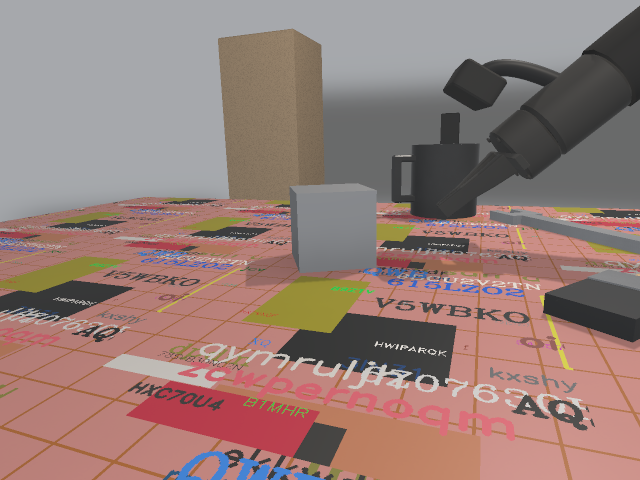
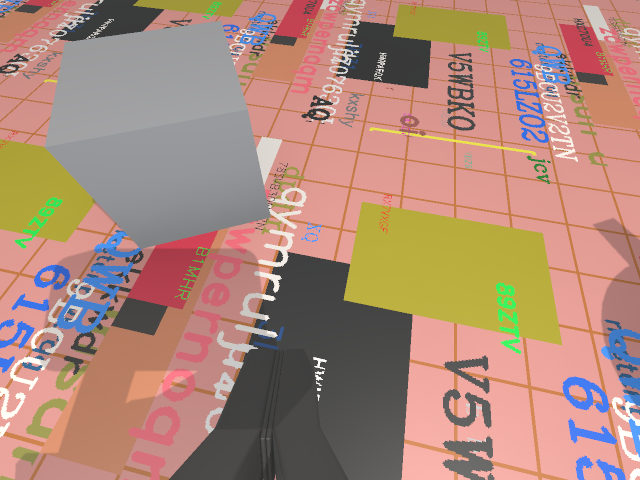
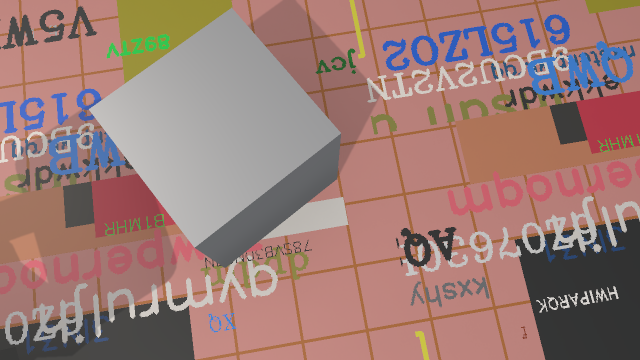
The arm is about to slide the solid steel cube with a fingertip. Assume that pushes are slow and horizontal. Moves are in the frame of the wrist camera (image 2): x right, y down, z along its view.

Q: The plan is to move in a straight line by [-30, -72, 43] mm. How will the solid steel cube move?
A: It slides, and turns counterclockwise by about 10° (seen from above).
